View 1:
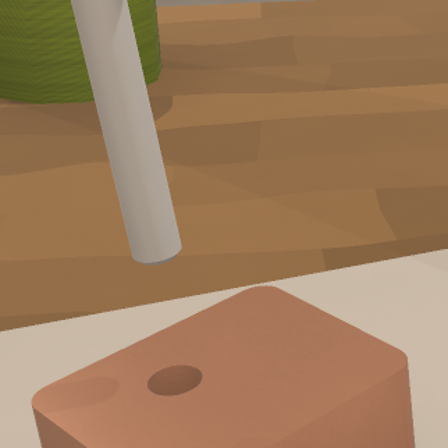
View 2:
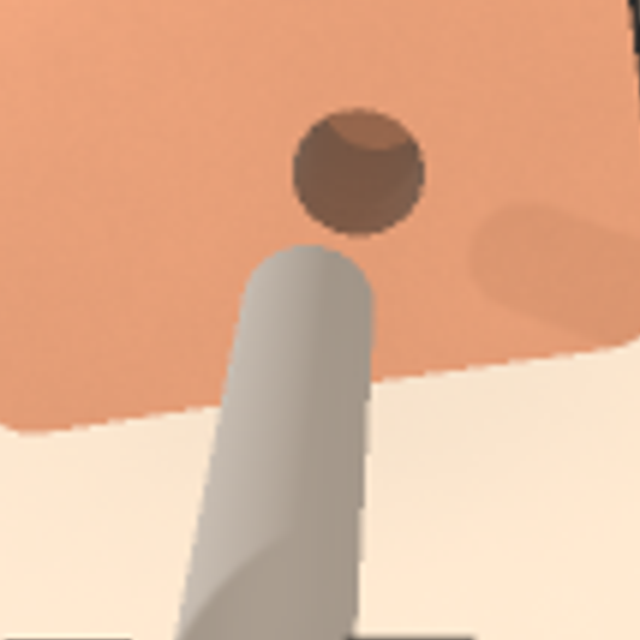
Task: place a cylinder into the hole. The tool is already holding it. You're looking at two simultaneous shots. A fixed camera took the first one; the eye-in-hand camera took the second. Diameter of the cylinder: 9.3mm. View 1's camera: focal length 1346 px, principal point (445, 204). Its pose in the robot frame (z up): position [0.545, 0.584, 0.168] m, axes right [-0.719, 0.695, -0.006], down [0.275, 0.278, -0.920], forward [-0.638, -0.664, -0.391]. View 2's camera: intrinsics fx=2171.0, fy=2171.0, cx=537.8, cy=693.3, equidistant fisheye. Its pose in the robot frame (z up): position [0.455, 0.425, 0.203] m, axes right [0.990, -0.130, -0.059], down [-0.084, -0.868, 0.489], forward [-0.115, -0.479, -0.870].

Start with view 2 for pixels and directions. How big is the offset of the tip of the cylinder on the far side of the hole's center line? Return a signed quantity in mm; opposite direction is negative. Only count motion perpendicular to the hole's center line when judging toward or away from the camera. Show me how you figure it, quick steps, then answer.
View 2: leading end at (309, 301), hole at (358, 172)
View 1: leading end at (158, 256), hole at (174, 380)
Let g be the gap along the axis, d the offset away from view 2's camera, and s the offset to the right in view 2
s ≈ -1.3 mm
In view 2 it looks 9.6 mm out along the axis: 0.27 g + 0.96 d + 0.01 s = 9.6
In view 1 it looks 23.5 mm out along the axis: 0.85 g + 0.53 d - 0.05 s = 23.5
Solving: g = 25.9 mm, d = 2.7 mm
So: 2.7

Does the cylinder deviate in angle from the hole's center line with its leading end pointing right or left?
Left

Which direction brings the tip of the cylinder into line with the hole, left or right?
Right

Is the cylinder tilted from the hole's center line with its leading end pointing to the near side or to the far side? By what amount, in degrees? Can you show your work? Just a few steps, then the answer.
If it were straight, the cylinder would be seen about 19° from end-on
It's seen about 22° from end-on
Its back end leans 22 - 19 = 3° to the far side, so its leading end points to the near side
So: Near side, 3 degrees
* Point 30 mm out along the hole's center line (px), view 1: (151, 245)
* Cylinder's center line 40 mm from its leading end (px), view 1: (112, 57)
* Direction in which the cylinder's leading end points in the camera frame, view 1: [0.12, 0.90, 0.41]
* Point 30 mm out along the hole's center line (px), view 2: (331, 286)
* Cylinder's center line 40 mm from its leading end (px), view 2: (274, 574)
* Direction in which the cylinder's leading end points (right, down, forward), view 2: [-0.05, -0.53, 0.85]
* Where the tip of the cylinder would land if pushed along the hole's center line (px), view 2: (335, 201)
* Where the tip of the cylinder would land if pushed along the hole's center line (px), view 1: (178, 371)

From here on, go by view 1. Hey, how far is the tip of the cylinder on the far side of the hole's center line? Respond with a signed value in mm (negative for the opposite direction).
3.0

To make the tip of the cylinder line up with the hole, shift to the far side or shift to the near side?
Near side

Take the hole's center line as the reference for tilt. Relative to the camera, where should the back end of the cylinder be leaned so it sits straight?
Toward the camera

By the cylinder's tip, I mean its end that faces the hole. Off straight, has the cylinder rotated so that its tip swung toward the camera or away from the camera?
Toward the camera
